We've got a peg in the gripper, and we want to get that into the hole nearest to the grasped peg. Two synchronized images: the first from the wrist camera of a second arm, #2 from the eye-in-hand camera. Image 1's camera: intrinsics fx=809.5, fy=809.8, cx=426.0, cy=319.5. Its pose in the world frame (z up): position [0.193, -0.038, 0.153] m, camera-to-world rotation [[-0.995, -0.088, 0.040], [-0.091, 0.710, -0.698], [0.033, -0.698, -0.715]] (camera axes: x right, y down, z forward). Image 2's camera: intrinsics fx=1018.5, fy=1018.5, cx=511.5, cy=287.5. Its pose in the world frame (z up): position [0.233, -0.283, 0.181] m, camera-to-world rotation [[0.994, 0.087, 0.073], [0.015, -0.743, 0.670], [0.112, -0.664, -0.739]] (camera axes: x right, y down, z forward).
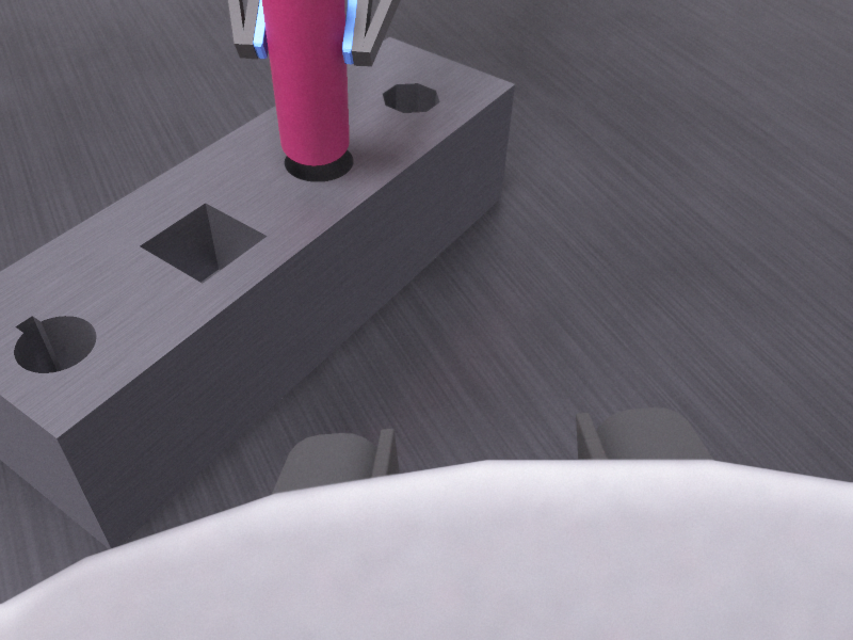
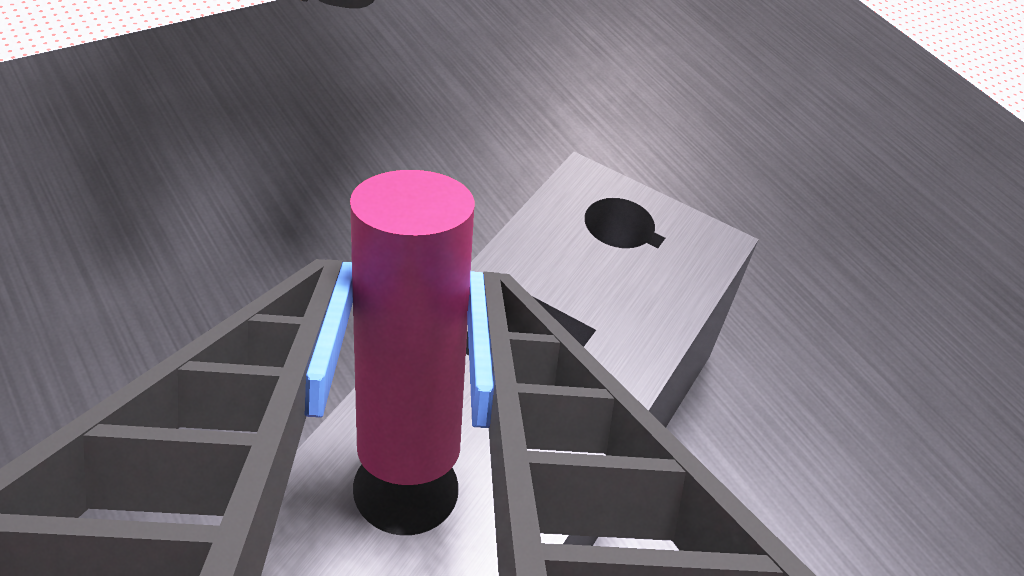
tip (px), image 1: [315, 140]
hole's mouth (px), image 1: [319, 161]
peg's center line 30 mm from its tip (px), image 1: [306, 32]
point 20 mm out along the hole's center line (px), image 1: [313, 86]
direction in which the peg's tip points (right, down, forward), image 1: [-0.06, 0.54, 0.84]
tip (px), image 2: [408, 446]
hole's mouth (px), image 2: [406, 487]
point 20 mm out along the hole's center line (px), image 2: [411, 415]
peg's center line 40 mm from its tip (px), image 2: [412, 229]
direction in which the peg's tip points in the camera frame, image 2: [-0.07, 0.80, 0.59]
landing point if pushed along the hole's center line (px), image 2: [407, 472]
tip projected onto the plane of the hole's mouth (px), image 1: [317, 168]
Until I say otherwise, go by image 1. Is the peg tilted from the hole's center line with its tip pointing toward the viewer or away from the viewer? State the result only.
away
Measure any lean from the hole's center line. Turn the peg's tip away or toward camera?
toward
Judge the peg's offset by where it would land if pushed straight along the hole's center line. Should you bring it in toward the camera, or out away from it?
Out away from it
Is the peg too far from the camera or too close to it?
Too close to the camera, by 2.7 mm.
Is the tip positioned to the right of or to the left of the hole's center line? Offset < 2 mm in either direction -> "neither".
neither
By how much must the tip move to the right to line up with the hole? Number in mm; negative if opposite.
+0.5
